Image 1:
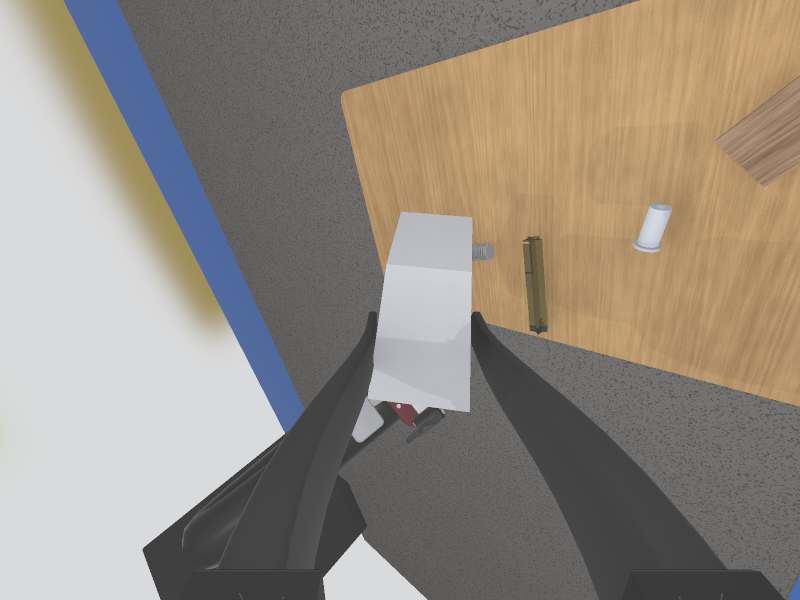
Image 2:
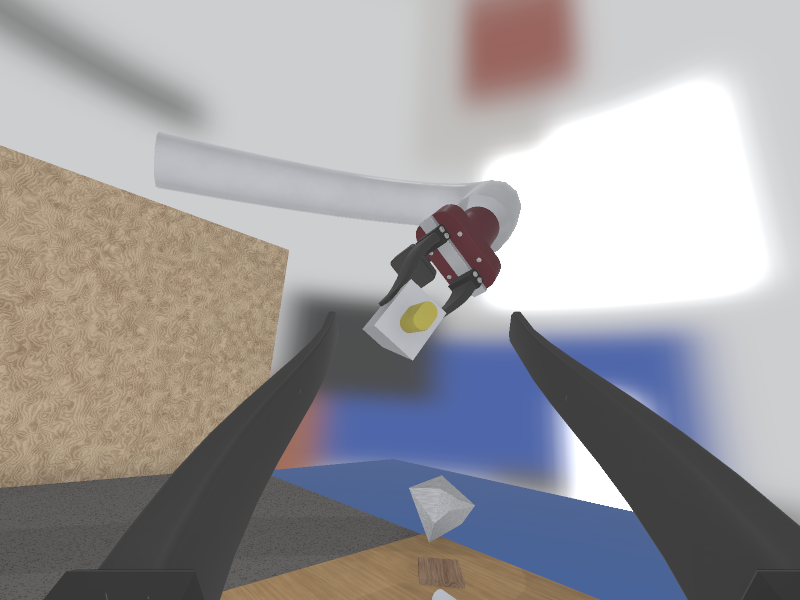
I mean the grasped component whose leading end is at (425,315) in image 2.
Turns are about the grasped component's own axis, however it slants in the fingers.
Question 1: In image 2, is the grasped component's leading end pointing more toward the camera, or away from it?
Toward
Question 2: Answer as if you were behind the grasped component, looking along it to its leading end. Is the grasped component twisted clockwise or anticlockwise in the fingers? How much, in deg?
8° clockwise
